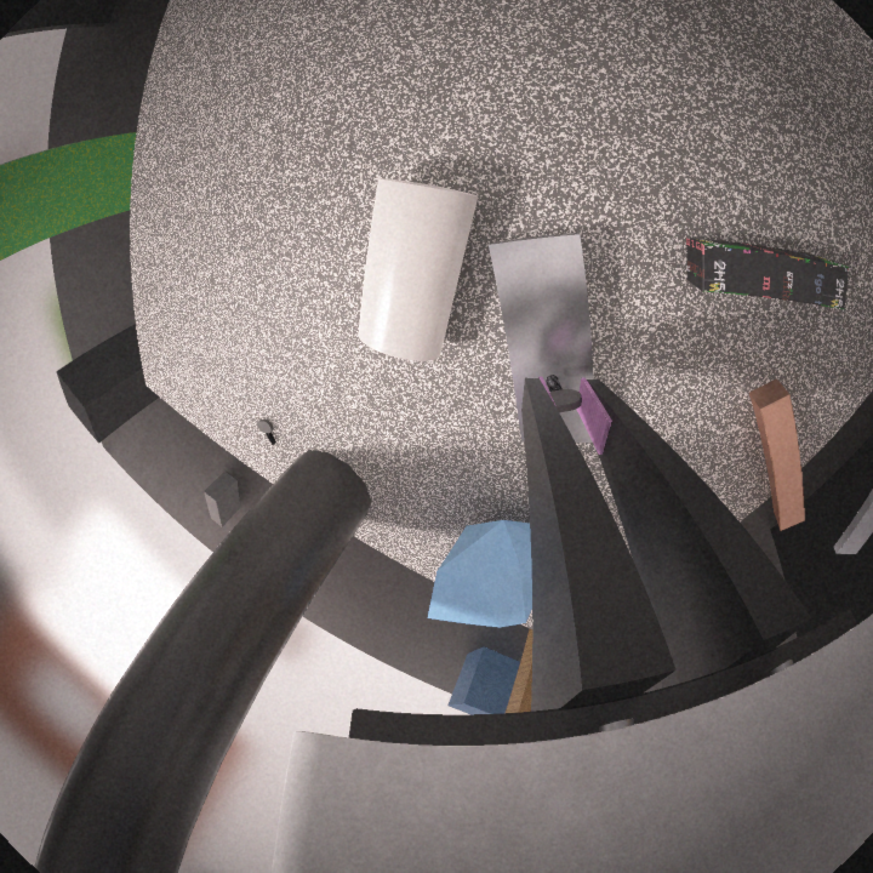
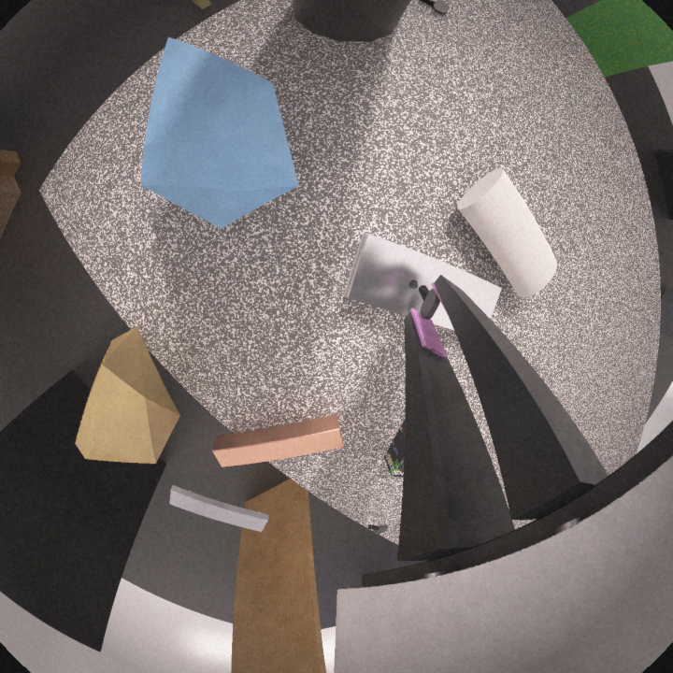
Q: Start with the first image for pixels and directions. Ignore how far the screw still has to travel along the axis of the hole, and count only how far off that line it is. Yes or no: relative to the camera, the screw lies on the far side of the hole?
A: No
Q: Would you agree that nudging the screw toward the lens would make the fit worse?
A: Yes
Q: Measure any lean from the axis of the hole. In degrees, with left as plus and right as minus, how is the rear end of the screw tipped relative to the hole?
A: -18°
